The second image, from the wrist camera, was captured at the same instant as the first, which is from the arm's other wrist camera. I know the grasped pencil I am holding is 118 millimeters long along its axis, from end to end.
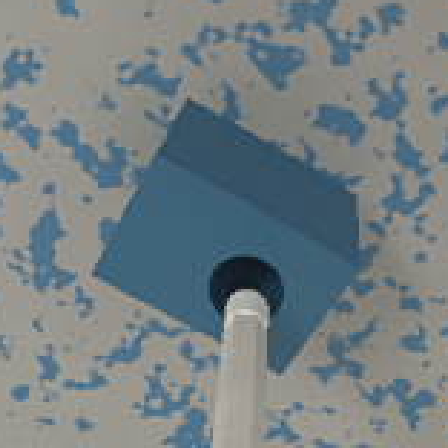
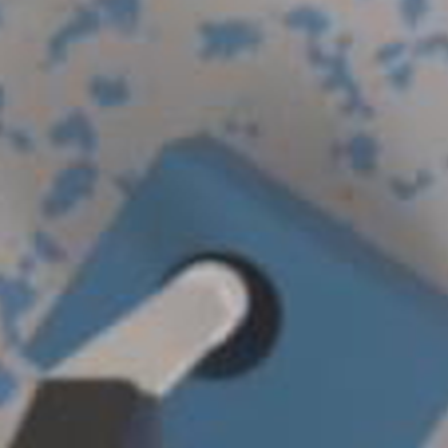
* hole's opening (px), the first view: [245, 290]
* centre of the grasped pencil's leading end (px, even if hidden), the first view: [247, 306]
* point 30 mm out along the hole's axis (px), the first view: [232, 361]
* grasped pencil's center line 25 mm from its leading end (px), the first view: [243, 362]
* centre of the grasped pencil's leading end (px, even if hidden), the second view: [211, 298]
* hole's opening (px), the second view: [216, 315]
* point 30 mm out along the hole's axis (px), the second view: [186, 348]
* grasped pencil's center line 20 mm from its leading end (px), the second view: [181, 324]
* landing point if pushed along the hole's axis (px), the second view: [213, 295]
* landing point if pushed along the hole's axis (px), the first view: [248, 301]

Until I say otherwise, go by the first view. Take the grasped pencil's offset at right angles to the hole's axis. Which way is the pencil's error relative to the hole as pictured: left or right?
Right

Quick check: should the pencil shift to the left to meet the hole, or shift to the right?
It should shift to the left.

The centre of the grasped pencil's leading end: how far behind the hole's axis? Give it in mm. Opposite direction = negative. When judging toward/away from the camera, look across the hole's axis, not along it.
2.5

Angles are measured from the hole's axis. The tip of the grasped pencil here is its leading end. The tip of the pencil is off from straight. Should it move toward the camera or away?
toward

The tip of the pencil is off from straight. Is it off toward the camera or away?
away

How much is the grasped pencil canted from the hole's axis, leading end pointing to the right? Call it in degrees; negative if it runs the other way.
-3.0

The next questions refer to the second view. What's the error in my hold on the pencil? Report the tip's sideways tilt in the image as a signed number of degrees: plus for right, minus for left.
3.6°

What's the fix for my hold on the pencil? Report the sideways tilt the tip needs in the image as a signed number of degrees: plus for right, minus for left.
-3.6°
